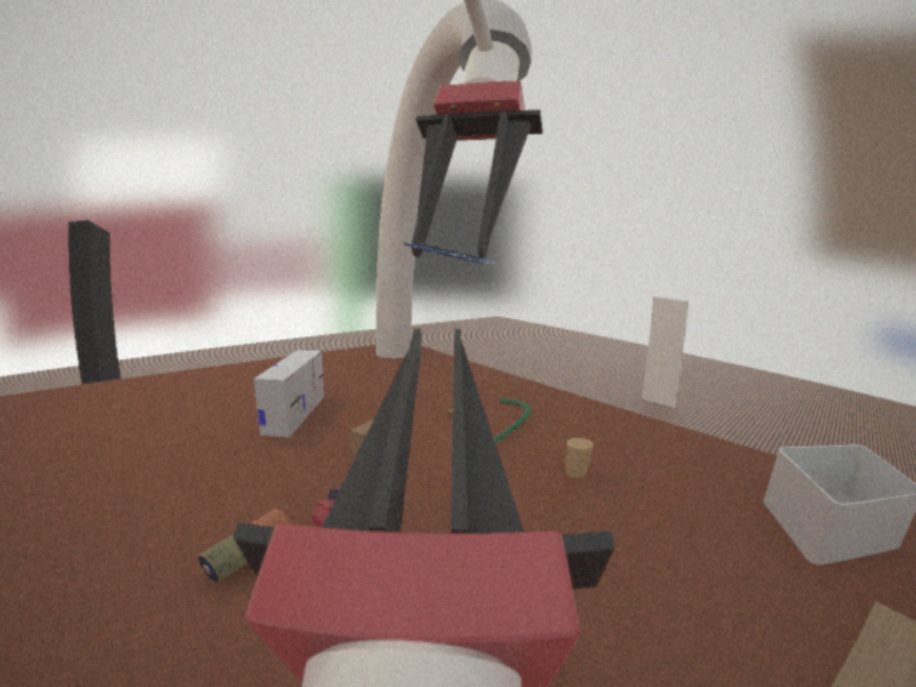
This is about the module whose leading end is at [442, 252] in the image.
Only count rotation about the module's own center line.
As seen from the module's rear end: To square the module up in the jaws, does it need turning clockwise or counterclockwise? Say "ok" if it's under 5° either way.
Clockwise
